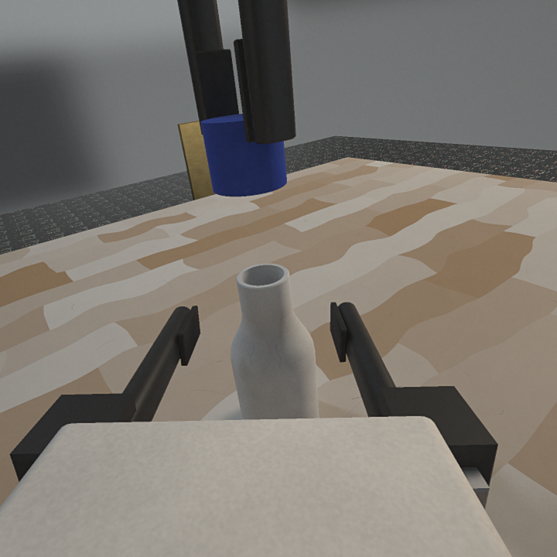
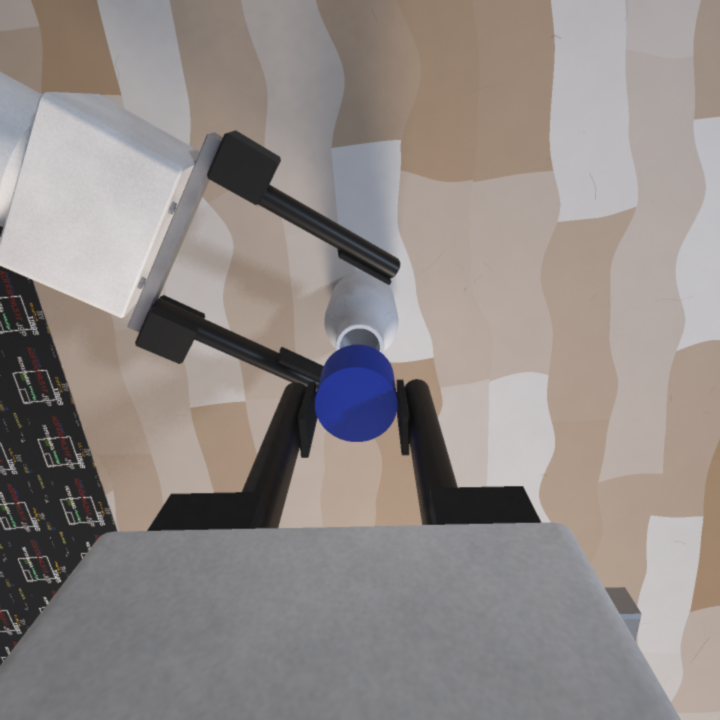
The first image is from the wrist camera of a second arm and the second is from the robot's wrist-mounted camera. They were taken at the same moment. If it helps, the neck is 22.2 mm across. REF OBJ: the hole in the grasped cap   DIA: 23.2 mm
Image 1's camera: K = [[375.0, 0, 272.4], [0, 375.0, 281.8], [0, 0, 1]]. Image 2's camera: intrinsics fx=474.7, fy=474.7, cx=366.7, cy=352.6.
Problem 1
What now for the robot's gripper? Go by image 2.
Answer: It's lined up and straight, so guide it straight on.
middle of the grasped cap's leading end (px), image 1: [250, 186]
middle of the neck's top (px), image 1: [262, 274]
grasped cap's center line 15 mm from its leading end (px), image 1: [244, 143]
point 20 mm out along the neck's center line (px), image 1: [256, 229]
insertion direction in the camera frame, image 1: [0.10, 0.87, 0.48]
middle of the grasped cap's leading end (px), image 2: [357, 378]
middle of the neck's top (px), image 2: [359, 347]
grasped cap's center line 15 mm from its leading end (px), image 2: [356, 395]
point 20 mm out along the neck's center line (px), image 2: [358, 363]
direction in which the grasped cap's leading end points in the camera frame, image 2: [0.00, -0.33, 0.94]
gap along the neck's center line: 0.0371 m
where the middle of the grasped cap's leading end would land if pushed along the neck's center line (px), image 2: [359, 346]
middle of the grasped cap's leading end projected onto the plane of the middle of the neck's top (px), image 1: [261, 275]
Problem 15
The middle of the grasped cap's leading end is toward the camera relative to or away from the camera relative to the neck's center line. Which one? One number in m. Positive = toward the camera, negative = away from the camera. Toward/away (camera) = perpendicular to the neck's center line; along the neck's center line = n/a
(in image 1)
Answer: 0.0002
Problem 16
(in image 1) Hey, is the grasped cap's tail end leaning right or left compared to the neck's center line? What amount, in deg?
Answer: 0°
